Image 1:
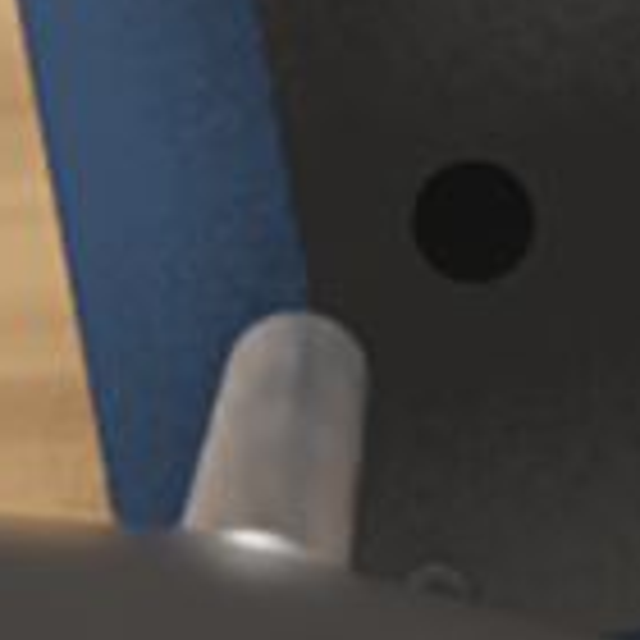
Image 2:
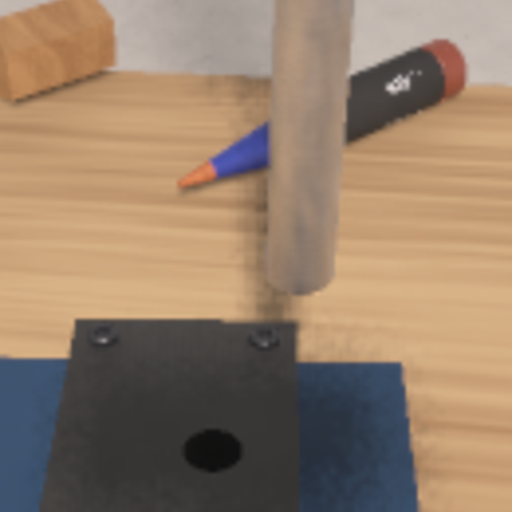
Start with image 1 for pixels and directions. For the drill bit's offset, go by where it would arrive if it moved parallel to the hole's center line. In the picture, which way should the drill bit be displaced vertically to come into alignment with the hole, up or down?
Up
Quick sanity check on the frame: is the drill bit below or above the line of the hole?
Below
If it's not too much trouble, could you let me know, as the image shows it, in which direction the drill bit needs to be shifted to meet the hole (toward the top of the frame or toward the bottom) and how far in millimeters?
Toward the top of the frame, 3.3 mm
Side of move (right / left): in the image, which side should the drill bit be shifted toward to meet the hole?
Right
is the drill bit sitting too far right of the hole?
no
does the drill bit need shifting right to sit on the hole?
yes
